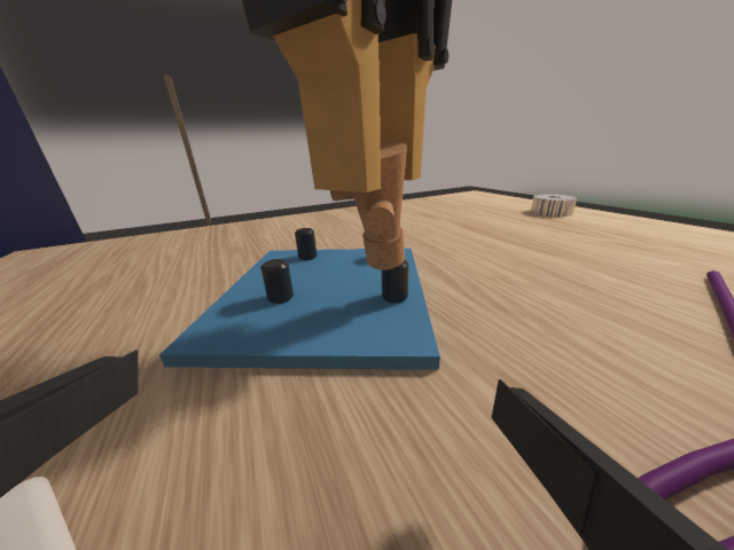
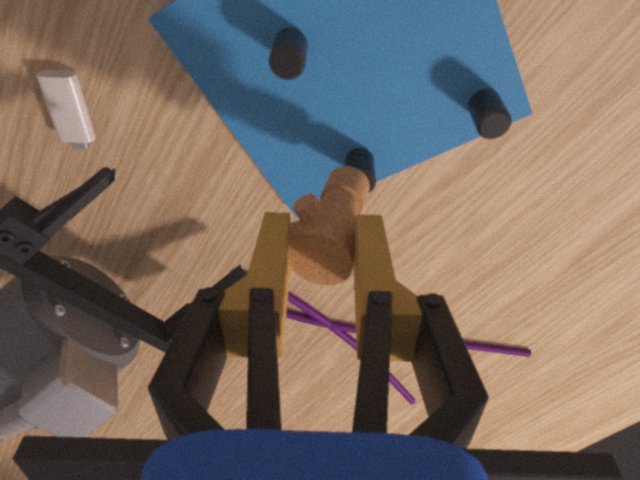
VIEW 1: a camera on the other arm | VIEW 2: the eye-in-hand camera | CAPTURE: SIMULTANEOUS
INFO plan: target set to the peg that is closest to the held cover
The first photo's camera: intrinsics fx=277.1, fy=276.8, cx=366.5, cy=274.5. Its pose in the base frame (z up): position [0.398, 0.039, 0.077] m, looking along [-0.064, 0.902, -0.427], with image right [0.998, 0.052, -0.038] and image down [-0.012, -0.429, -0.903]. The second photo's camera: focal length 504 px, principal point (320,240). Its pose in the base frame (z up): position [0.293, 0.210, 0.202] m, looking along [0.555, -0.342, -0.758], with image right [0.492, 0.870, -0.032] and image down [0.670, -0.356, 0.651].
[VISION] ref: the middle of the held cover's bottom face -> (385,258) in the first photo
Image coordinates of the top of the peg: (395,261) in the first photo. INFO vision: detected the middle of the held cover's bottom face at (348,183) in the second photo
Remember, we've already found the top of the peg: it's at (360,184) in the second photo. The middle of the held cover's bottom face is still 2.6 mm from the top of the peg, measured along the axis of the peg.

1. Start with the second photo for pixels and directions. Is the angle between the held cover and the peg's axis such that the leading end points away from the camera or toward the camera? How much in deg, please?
0 degrees
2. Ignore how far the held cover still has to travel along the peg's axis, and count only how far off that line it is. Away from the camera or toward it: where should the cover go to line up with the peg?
Away from it
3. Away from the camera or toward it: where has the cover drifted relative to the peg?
Toward it
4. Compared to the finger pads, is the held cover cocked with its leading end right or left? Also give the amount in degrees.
Right, 14 degrees
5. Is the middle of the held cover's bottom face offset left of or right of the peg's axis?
Left
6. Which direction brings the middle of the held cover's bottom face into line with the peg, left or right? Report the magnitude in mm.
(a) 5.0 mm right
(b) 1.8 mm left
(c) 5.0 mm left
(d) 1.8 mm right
a
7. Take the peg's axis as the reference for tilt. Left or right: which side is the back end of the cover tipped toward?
Left
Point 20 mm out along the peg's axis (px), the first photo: (395,219)
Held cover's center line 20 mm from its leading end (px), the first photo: (381,219)
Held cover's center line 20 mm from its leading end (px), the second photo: (337,213)
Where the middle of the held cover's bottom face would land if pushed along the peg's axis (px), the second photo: (348,180)
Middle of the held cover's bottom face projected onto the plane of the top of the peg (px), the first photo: (385,264)
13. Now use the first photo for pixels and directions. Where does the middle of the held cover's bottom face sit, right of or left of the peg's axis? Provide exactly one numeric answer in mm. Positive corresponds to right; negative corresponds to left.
-4.3
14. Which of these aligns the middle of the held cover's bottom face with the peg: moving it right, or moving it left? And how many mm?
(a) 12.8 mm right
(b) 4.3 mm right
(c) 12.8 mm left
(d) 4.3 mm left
b
